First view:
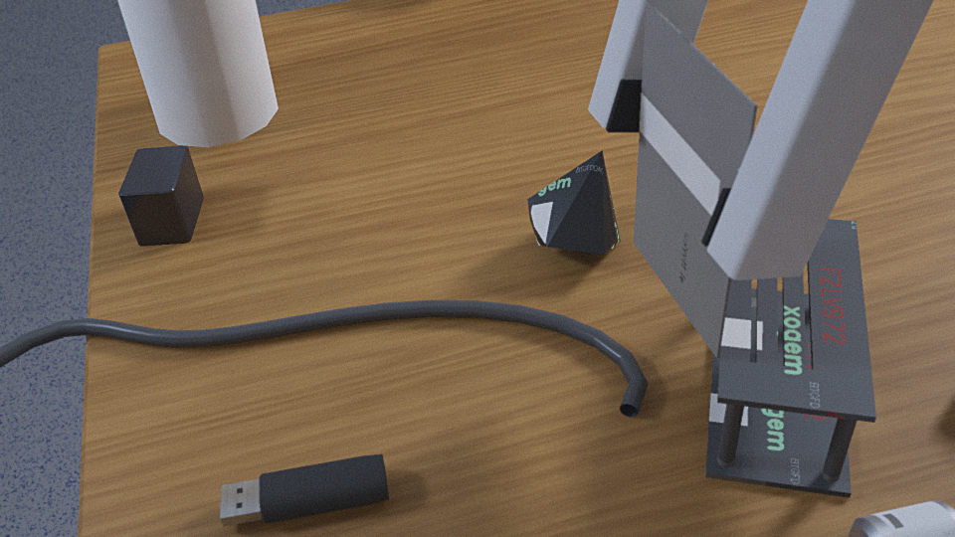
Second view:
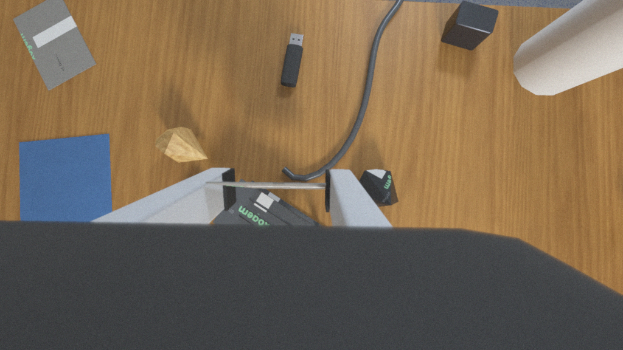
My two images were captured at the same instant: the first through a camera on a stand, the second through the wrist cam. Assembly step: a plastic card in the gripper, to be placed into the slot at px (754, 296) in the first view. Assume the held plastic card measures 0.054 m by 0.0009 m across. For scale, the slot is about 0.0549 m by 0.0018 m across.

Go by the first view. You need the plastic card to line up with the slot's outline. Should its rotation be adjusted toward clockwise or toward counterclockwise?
It should be adjusted toward clockwise.
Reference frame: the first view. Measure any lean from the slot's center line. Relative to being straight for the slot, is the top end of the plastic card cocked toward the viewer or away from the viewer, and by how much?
Toward the viewer, 1.6°
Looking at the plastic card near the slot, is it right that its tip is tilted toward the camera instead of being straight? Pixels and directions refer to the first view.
No
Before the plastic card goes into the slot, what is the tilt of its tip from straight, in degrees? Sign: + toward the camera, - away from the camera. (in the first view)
-1.6°
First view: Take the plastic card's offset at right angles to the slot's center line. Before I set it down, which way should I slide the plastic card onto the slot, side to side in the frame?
Right
